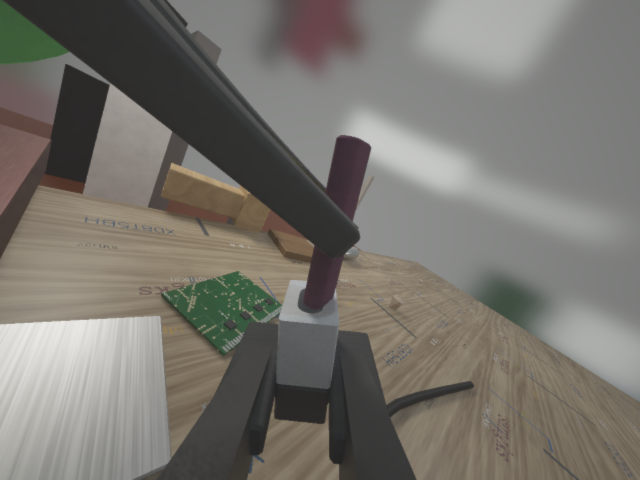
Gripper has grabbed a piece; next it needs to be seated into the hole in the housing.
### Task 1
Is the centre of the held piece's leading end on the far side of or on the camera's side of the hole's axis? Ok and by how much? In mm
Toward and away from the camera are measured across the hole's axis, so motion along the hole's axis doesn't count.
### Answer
camera's side, 0.5 mm
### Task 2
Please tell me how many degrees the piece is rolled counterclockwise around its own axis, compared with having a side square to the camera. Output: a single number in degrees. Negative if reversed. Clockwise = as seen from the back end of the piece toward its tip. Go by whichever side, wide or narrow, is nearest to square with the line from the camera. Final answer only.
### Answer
-23.8
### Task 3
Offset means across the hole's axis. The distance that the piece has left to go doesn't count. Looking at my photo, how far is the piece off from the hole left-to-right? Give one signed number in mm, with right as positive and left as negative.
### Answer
+1.6 mm
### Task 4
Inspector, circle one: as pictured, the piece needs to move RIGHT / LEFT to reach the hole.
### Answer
Left
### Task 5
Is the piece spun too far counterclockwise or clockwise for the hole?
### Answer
Clockwise
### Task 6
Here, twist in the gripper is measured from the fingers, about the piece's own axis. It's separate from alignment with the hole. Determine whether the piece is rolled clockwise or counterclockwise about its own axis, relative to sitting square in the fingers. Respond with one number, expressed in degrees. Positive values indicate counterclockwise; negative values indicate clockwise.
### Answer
-29.8
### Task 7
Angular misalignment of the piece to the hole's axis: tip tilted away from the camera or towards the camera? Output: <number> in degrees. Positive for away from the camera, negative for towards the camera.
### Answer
1.4
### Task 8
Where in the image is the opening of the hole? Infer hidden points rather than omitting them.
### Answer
(311, 299)
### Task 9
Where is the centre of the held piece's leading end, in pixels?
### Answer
(318, 299)
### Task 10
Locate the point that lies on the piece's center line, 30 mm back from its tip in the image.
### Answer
(352, 154)
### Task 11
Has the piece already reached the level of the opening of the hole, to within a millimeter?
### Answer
yes
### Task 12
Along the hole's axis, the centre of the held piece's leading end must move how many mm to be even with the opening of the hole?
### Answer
0.4 mm
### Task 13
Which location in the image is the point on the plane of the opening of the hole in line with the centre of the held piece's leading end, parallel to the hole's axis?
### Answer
(318, 301)
